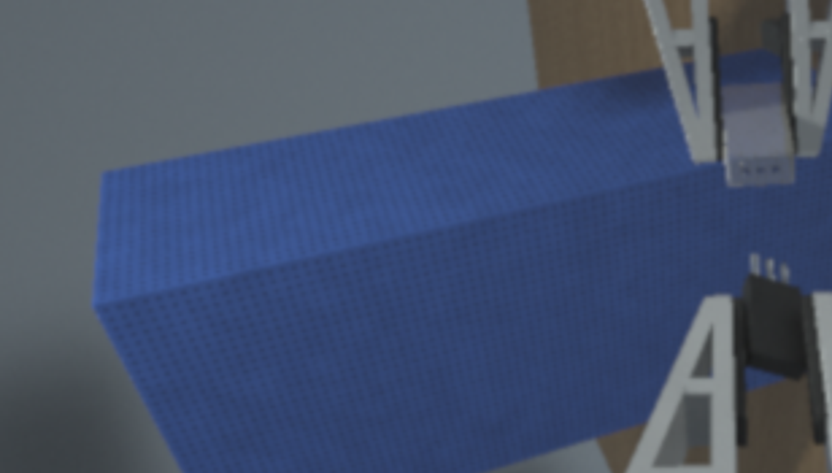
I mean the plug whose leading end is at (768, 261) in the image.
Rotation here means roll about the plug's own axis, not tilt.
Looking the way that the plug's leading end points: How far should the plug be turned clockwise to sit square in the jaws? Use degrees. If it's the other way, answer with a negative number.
-24

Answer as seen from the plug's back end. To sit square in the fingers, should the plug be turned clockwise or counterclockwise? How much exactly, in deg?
Counterclockwise, 24 degrees
